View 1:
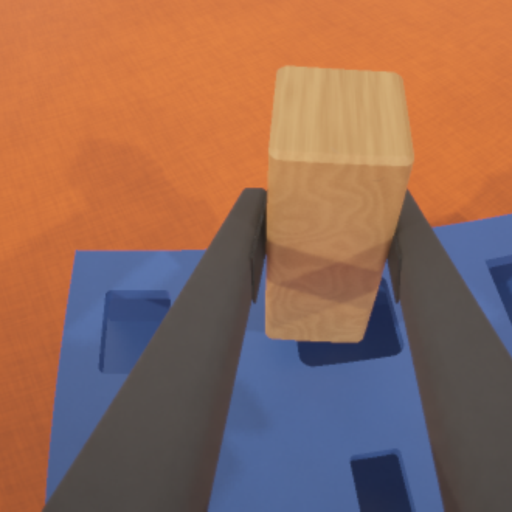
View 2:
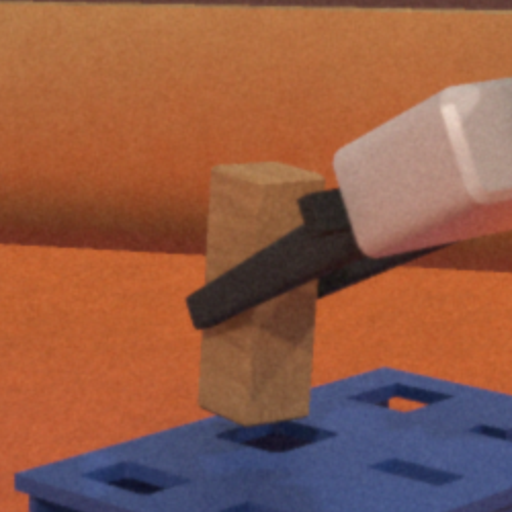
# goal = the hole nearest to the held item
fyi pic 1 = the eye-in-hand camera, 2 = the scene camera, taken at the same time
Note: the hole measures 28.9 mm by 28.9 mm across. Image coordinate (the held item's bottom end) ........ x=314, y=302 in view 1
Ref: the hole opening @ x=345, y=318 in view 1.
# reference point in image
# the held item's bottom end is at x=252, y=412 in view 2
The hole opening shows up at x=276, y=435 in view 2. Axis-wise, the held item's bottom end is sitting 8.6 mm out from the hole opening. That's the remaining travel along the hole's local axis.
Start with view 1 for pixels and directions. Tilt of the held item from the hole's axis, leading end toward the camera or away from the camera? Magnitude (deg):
away, 2.6°
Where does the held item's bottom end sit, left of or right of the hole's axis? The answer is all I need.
left
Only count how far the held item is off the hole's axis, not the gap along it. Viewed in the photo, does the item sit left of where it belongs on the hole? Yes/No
Yes
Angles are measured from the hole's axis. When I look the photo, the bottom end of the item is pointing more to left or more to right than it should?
left
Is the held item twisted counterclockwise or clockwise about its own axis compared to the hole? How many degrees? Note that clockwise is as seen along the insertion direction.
clockwise, 8.7°
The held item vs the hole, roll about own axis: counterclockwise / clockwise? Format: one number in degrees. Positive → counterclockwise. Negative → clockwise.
-8.7
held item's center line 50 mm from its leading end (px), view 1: x=330, y=192
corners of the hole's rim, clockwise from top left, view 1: x=288, y=283, x=384, y=272, x=406, y=353, x=300, y=368
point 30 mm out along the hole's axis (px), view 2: x=275, y=340
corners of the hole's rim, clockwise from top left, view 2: x=210, y=435, x=274, y=416, x=342, y=434, x=278, y=454
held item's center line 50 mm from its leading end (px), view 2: x=263, y=252
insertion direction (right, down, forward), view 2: [0.01, 0.97, 0.25]
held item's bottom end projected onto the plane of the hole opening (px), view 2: x=253, y=439
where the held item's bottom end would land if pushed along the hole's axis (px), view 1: x=314, y=317
